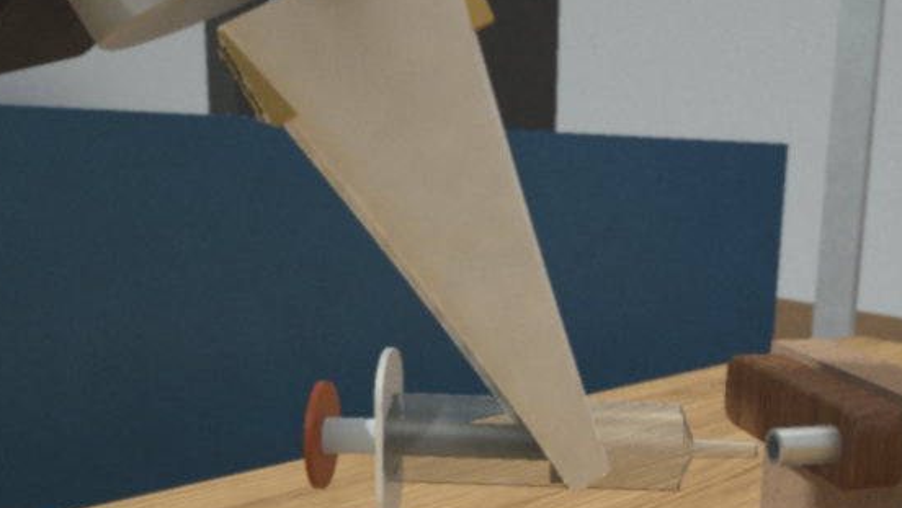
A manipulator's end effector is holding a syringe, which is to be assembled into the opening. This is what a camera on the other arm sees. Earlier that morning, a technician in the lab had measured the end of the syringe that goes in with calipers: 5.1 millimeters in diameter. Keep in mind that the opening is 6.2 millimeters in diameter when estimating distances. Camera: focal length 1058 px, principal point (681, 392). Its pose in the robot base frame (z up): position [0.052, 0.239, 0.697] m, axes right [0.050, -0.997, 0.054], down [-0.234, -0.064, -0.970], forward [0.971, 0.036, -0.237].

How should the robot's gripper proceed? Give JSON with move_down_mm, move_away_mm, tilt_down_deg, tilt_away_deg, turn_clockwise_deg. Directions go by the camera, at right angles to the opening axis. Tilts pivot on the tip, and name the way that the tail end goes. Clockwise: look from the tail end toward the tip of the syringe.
{"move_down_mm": -0.3, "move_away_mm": -0.1, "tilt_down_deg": 6, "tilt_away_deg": -19, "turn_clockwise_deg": 0}
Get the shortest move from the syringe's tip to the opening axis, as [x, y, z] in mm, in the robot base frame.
[0.0, 0.0, 0.3]
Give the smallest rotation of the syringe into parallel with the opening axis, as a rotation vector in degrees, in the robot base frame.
[0, 0, 20]
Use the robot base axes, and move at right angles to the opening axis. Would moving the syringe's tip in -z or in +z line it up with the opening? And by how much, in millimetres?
0 mm
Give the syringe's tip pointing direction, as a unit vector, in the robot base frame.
[0.10, -0.99, 0.00]
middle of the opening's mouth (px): (773, 448)
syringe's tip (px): (756, 450)
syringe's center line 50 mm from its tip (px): (541, 442)
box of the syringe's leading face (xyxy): [755, 441, 757, 459]
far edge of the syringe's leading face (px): (755, 451)
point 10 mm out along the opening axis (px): (734, 450)
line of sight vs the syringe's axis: 82.1°
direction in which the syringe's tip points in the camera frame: [1.00, 0.04, 0.07]
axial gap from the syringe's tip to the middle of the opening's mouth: 4 mm
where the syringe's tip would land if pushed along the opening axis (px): (772, 449)
